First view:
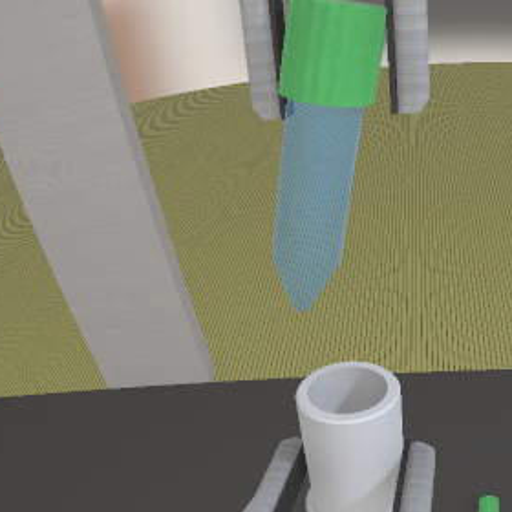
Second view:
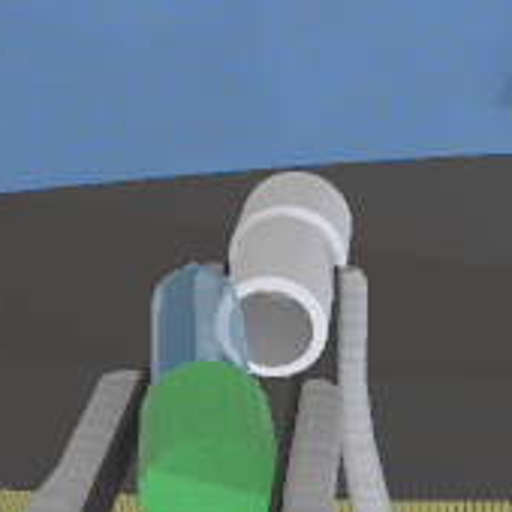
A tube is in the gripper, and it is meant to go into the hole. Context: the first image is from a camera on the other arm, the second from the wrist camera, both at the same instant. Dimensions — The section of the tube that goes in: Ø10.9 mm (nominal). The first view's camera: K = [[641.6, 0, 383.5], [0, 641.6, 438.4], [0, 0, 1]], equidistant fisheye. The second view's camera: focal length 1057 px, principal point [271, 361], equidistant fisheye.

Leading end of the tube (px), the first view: [301, 307]
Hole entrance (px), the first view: [347, 389]
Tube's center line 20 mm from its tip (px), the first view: [313, 196]
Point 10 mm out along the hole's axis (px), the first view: [341, 334]
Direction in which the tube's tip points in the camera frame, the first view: [-0.16, 0.74, 0.65]
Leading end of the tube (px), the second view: [193, 273]
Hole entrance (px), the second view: [270, 329]
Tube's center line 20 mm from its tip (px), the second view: [198, 344]
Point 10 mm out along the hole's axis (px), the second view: [261, 363]
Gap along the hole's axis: 7.7 mm
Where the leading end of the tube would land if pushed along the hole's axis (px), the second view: [203, 249]
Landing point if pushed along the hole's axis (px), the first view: [306, 346]
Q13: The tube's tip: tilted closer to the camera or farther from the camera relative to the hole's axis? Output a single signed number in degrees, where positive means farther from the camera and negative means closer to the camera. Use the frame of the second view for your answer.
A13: 4
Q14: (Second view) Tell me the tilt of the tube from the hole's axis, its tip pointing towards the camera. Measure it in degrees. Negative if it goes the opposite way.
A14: -4
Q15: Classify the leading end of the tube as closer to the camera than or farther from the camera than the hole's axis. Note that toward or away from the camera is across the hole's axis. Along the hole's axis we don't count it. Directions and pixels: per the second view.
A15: Closer
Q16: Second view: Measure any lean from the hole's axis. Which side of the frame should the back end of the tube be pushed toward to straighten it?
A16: Left
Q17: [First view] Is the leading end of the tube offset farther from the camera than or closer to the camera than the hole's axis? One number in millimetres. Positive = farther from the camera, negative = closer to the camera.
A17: 14.2
